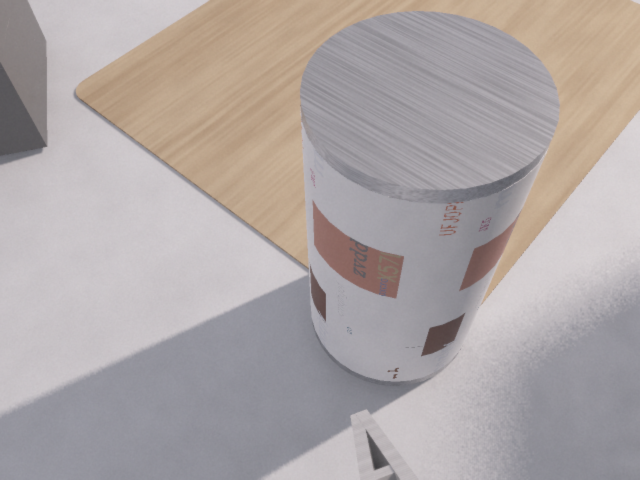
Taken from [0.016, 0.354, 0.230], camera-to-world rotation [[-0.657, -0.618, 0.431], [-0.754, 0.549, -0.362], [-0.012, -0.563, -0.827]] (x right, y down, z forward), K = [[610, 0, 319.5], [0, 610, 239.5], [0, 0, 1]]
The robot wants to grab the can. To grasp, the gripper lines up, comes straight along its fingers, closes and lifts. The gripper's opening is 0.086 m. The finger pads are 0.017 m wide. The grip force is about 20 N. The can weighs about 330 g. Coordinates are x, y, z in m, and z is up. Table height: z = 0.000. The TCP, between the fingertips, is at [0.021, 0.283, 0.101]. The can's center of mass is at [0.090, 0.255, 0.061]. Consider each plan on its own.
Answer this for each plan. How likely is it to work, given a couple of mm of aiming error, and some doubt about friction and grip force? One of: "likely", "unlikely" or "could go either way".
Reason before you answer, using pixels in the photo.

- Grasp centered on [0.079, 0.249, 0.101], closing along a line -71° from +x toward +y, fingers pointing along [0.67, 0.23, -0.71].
Open fingertips: [396, 270] and [514, 67]
Their height above the table: 0.101 m
Way in: clear.
The fingers overlap it by 0.029 m from their tips.
Width at the pads: 0.064 m
Once gripped, the pads press on it about 15° from head-on.
Weight: about 330 g
Center of mass: [404, 227]
The pads can hold that.
Answer: likely

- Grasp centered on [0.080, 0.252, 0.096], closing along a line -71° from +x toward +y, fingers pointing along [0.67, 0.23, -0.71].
Open fingertips: [382, 284] and [501, 81]
Their height above the table: 0.096 m
Way in: clear.
The fingers overlap it by 0.034 m from their tips.
Width at the pads: 0.064 m
Once gripped, the pads press on it about 5° from head-on.
Weight: about 330 g
Center of mass: [404, 227]
The pads can hold that.
Answer: likely

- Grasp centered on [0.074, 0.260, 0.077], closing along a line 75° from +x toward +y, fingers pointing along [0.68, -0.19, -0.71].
Open fingertips: [307, 291] and [550, 188]
Their height above the table: 0.077 m
Way in: clear.
The fingers overlap it by 0.032 m from their tips.
Width at the pads: 0.061 m
Once gripped, the pads press on it about 20° from head-on.
Weight: about 330 g
Center of mass: [404, 227]
The pads can hold that.
Answer: likely
